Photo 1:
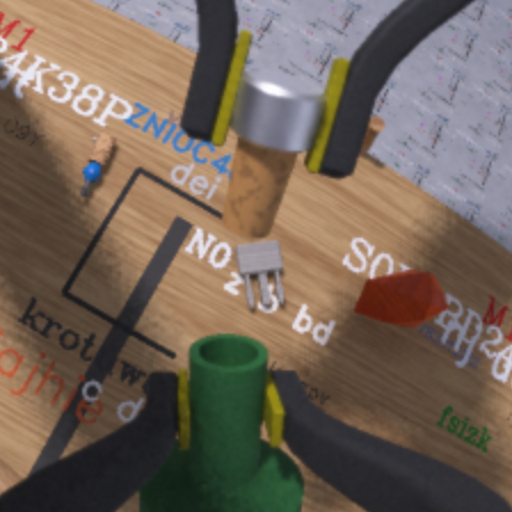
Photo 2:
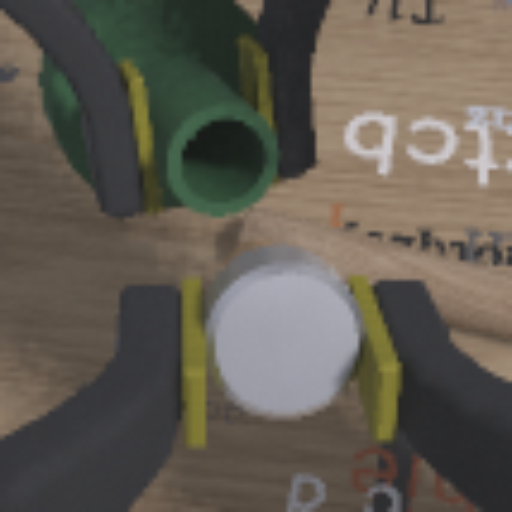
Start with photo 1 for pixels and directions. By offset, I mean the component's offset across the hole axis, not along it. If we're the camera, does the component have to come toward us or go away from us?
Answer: toward us
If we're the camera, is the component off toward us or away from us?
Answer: away from us
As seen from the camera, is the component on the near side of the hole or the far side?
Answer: far
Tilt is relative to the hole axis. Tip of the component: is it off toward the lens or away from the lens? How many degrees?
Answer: Away from the lens, 12°
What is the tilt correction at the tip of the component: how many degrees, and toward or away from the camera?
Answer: 12° toward the camera
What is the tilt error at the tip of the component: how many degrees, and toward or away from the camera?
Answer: 12° away from the camera
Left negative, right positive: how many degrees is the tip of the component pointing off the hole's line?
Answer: -12°
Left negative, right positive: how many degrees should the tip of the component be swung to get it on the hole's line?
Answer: 12°
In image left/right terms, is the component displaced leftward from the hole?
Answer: No
